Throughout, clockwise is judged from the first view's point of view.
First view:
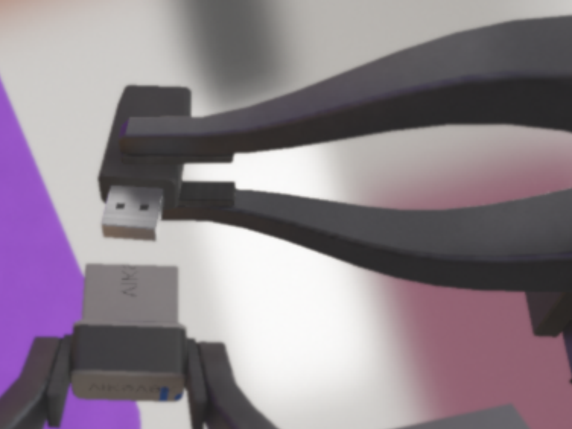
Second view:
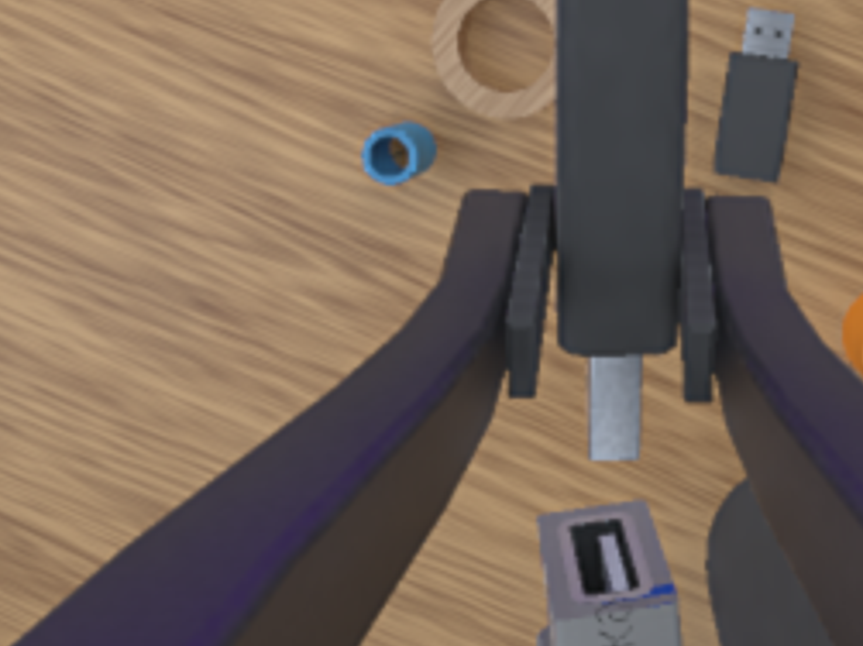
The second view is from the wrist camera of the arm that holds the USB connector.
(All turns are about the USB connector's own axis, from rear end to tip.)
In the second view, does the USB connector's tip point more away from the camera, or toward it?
Away
